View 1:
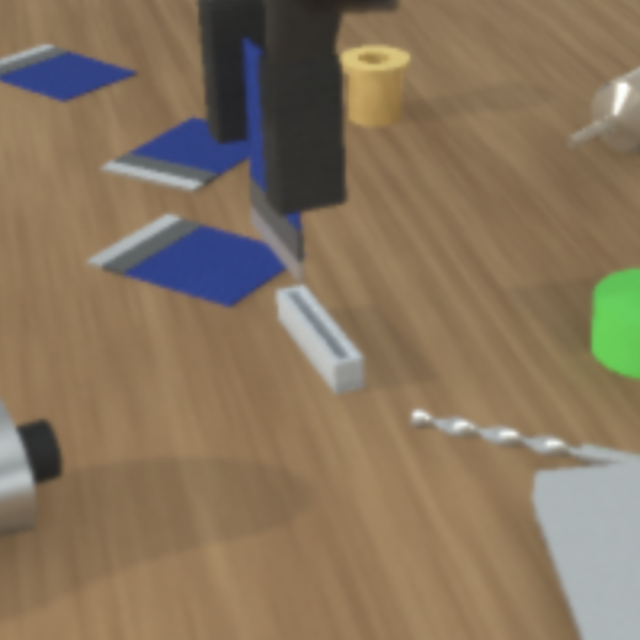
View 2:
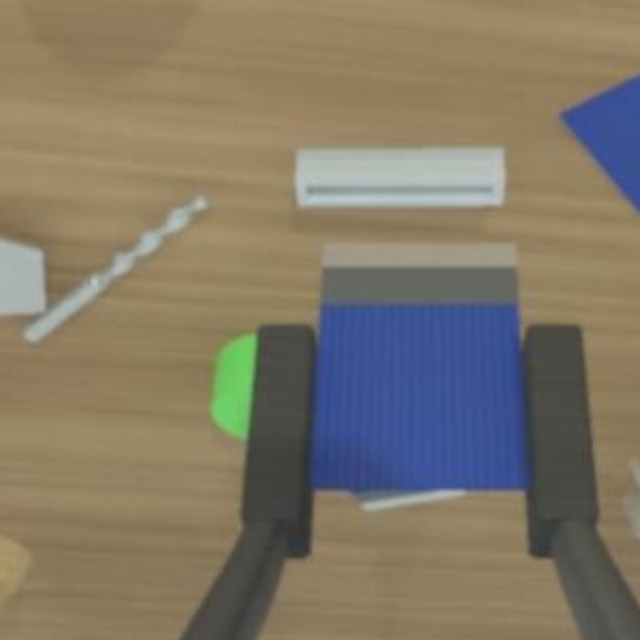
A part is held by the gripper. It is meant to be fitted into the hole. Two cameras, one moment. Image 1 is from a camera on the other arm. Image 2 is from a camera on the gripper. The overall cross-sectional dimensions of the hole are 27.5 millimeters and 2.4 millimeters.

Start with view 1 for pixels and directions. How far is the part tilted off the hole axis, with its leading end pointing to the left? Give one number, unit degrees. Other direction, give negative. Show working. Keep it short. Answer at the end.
Leading end at (277, 251)
10 mm back along its center line: (275, 201)
If it were straight, that would be at (275, 201)
The difference has a component of 0.0 px to the right
At about 5.61 px/mm, that's 0.0 / 5.61 = 0.0 mm
Its back end leans asin(0.0 / 10) = 0° that way
Final answer: 0
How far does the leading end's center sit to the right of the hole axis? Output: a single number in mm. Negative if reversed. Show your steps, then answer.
Leading end at (277, 251), hole at (318, 322)
Gap along the axis ≈ 15.0 mm
Pushed straight in, it lands at (280, 322)
Its miss has a component of 38.5 px to the left
Scale that way ≈ 5.39 px/mm
Offset = 38.5 / 5.39 = 7.1 mm
Final answer: -7.1
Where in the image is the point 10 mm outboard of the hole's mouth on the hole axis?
(317, 275)
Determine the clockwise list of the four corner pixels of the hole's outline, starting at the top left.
(287, 292), (299, 289), (352, 355), (339, 358)
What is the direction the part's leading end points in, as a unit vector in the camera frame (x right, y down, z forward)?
[-0.02, 0.90, 0.43]
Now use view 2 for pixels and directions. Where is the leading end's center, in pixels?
(419, 245)
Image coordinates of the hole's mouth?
(400, 193)
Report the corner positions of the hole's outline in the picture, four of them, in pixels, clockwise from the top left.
(306, 188), (493, 187), (492, 198), (308, 199)
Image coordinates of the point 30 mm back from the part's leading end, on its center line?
(419, 439)
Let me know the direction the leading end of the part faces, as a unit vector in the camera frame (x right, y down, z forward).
[0.00, -0.87, 0.50]
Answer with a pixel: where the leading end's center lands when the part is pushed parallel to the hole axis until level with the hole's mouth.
(419, 162)
